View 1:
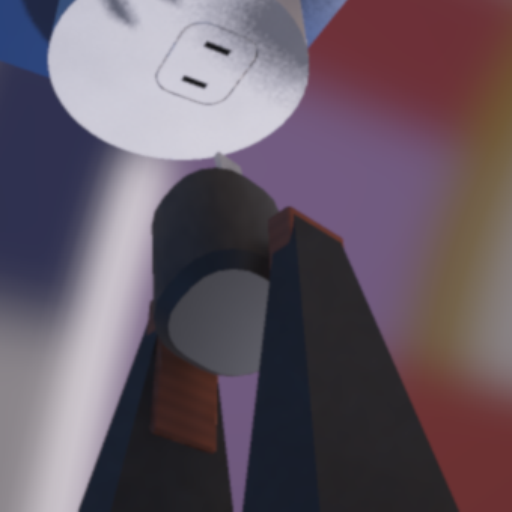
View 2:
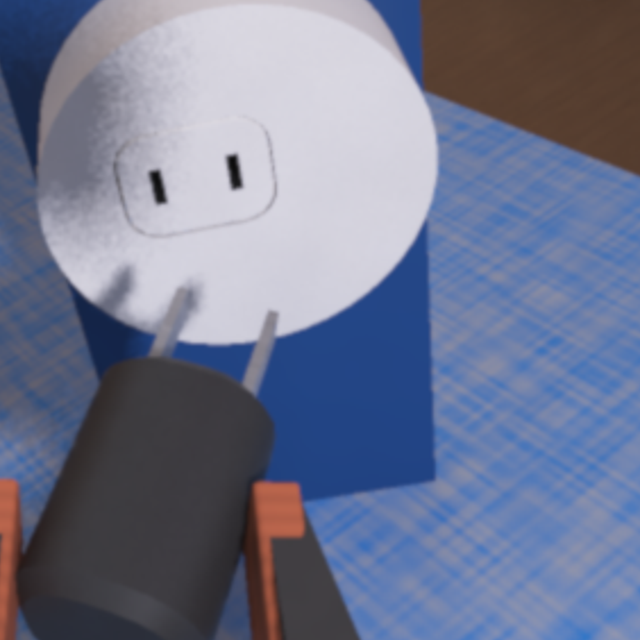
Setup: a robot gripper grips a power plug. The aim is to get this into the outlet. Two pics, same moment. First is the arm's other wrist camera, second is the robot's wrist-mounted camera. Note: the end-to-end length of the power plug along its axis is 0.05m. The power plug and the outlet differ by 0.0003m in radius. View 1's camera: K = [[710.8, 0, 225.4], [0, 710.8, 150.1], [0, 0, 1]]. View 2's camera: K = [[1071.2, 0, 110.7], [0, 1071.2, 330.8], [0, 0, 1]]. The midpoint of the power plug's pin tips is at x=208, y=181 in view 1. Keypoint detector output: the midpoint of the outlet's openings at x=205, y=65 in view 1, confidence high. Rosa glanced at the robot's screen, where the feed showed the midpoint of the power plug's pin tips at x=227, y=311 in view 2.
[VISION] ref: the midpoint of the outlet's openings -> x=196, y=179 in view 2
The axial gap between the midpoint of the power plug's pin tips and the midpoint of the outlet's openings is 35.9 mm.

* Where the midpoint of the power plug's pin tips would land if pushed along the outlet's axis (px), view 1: x=207, y=71
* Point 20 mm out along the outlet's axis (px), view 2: x=207, y=252
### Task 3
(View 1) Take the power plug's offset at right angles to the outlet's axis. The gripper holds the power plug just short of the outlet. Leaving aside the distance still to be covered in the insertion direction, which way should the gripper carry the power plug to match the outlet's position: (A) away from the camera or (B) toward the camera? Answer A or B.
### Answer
B
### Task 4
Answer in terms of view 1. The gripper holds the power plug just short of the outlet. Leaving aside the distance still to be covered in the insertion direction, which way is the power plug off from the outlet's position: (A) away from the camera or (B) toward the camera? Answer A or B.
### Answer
A
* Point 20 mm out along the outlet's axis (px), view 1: x=206, y=123
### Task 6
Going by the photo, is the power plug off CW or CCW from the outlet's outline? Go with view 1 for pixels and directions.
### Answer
It's off 13° CW.
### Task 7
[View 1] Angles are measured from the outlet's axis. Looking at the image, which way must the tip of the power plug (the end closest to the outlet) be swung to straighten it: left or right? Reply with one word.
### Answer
right
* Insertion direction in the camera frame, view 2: [-0.03, -0.65, 0.76]
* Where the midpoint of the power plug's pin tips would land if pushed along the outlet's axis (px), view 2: x=203, y=171
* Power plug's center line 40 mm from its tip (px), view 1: x=228, y=287
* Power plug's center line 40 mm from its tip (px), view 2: x=131, y=566
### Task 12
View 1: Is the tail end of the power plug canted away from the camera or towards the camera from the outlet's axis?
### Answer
Towards
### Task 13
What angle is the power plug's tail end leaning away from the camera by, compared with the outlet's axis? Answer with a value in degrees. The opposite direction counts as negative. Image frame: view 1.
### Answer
-24
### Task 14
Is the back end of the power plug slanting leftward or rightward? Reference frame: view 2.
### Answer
It slants leftward.
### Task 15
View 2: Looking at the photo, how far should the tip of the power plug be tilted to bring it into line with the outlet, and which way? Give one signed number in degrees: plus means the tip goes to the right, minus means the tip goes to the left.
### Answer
-23°
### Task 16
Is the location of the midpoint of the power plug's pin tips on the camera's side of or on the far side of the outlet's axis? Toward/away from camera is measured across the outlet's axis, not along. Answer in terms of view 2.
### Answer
Camera's side
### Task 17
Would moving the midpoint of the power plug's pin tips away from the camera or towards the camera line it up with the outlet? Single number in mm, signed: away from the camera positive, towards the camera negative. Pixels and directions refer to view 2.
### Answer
+1.4
